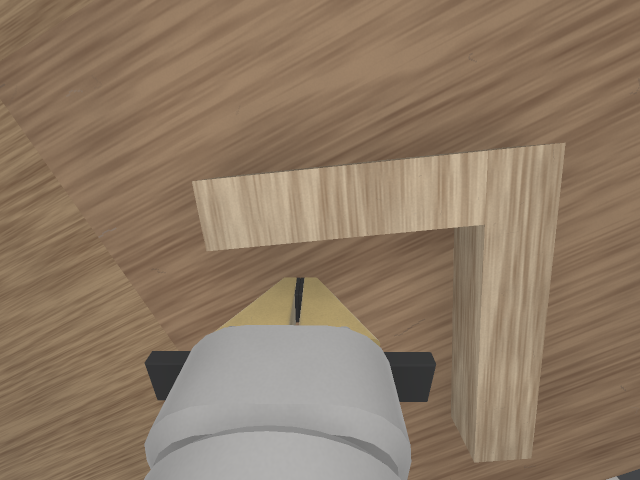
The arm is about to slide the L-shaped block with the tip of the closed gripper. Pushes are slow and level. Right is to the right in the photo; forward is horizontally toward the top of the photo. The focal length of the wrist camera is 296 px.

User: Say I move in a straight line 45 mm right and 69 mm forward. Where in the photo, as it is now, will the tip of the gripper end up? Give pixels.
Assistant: (399, 147)

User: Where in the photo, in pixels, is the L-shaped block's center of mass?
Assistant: (432, 266)

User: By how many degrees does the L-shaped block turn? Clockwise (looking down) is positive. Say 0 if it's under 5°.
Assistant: 28
